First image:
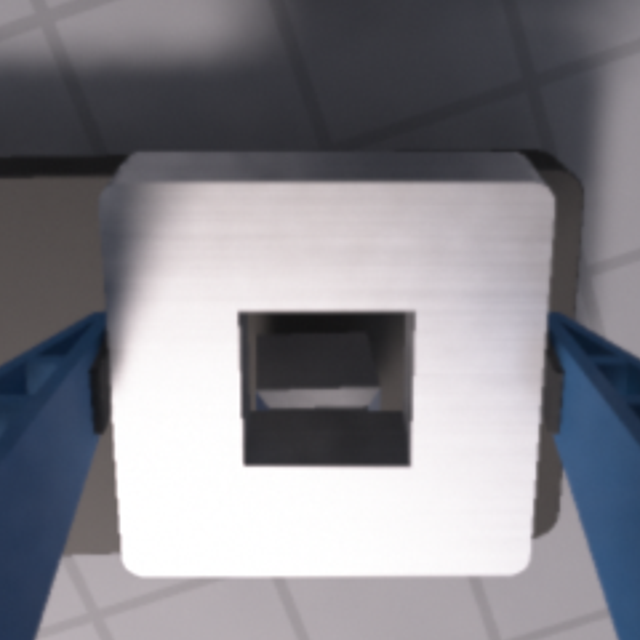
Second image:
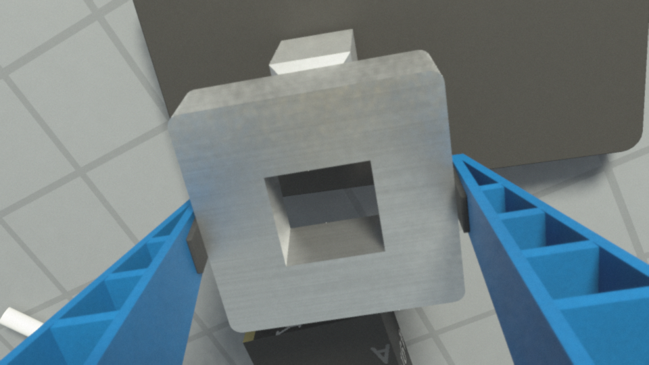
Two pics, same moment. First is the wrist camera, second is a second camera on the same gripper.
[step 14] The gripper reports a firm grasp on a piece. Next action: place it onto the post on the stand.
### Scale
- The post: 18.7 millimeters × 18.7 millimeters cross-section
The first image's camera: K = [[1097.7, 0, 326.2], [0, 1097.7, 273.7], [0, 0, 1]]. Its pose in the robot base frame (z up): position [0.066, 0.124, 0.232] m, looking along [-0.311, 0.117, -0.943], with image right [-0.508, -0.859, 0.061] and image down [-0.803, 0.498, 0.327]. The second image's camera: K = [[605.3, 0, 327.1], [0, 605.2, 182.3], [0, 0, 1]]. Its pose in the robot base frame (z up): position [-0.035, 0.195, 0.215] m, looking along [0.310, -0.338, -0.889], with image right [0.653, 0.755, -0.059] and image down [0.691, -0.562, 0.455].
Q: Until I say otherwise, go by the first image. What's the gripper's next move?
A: Swing the piece's rear end 4° right, pivoting on its leading end. Move the piece 3.2 mm left and 19.0 mm farther from the camera. Then guide it straight on.
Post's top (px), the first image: [319, 451]
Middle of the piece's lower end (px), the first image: [326, 340]
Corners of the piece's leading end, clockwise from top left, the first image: [121, 151], [532, 151], [509, 509], [144, 509]
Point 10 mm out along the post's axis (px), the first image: [323, 484]
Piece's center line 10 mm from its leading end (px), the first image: [326, 370]
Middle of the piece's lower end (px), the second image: [326, 181]
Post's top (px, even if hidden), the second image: [316, 100]
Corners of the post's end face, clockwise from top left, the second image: [278, 74], [342, 64], [353, 125], [291, 134]
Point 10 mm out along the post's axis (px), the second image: [312, 116]
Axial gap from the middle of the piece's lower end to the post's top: 3.1 mm
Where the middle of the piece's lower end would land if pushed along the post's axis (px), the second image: [327, 175]
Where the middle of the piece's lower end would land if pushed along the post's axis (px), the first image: [325, 332]
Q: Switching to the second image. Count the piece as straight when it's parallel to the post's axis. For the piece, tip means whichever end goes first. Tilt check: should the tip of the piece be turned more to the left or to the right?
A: right
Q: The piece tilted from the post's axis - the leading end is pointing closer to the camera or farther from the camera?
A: Farther
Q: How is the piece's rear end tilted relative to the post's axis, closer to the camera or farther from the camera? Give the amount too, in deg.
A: 2° closer
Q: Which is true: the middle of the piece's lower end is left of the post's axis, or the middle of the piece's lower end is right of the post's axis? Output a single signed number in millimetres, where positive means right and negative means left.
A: 5.6
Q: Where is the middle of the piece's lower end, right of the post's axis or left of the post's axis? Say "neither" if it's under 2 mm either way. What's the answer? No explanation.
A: Right
